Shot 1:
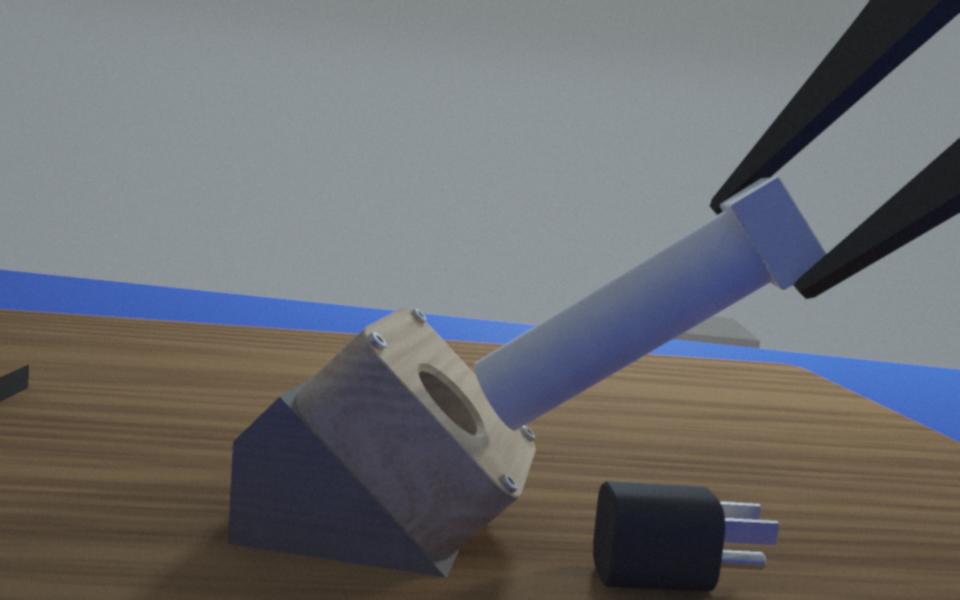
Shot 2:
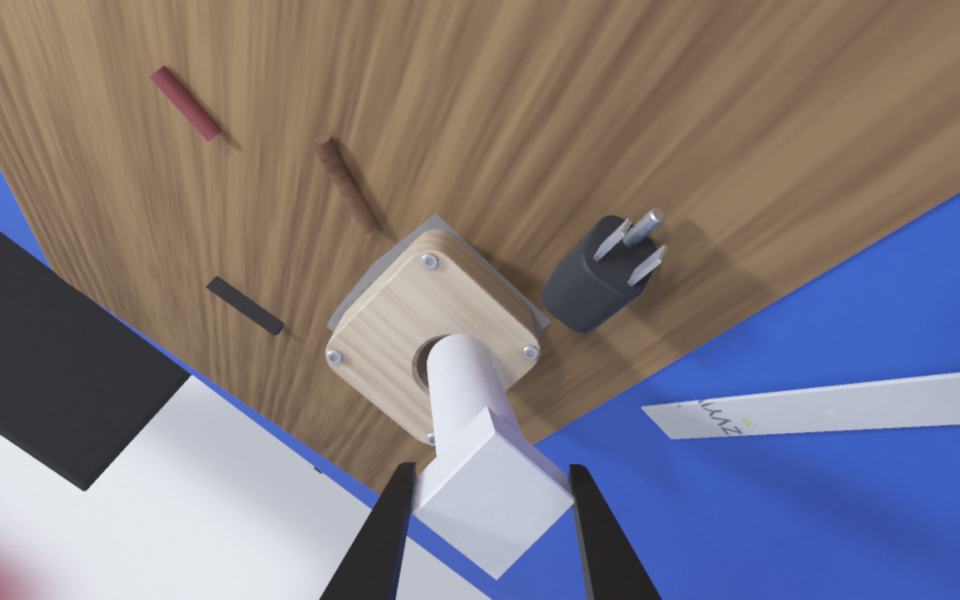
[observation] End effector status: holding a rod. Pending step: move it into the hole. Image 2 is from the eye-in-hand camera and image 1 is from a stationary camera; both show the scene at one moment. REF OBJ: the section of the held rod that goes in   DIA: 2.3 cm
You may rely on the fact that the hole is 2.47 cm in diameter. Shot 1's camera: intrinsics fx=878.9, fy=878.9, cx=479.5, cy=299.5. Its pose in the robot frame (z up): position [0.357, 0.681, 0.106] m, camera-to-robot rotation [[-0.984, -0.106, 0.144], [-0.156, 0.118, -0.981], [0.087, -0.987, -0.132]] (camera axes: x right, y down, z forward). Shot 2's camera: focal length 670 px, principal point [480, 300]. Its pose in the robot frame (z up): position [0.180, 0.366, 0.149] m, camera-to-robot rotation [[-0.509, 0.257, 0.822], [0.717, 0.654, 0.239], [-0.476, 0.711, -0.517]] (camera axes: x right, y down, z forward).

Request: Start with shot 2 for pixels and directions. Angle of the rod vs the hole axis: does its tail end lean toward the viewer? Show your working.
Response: If it were straight, the rod would be seen about 27° from end-on
It's seen about 19° from end-on
Its tail end leans 27 - 19 = 8° toward the viewer, so its leading end points away from the viewer
Answer: yes
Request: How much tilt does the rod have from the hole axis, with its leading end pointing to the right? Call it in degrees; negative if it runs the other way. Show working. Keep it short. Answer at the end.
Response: Leading end at [459, 364]
50 mm back along its center line: [473, 421]
If it were straight, that would be at [450, 443]
The difference has a component of 20.1 px to the right
At about 3.49 px/mm, that's 20.1 / 3.49 = 5.8 mm
Its tail end leans asin(5.8 / 50) = 7° that way, so its leading end points to the left
Answer: -7
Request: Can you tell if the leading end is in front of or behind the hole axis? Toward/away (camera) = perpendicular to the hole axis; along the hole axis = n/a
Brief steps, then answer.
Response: Shot 2: leading end at [459, 364], hole at [448, 368]
Shot 1: leading end at [496, 396], hole at [451, 399]
Let g be the gap along the axis, d the offset away from shot 2's camera, and s the offset to the right in shot 2
s ≈ 3.6 mm
In shot 2 it looks -1.9 mm out along the axis: 0.46 g + 0.89 d - 0.01 s = -1.9
In shot 1 it looks 10.1 mm out along the axis: 0.96 g - 0.18 d - 0.23 s = 10.1
Solving: g = 10.0 mm, d = -7.3 mm
Answer: in front
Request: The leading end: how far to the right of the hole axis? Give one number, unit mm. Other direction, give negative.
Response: 3.6
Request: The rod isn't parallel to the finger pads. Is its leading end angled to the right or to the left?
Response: left
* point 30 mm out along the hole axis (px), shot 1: [526, 331]
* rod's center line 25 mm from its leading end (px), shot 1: [569, 352]
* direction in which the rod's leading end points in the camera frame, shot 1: [-0.83, 0.52, 0.20]
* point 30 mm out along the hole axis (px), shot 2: [443, 410]
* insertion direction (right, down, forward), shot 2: [0.02, -0.36, 0.93]
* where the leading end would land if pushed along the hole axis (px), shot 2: [460, 352]
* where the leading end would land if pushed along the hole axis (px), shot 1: [471, 418]
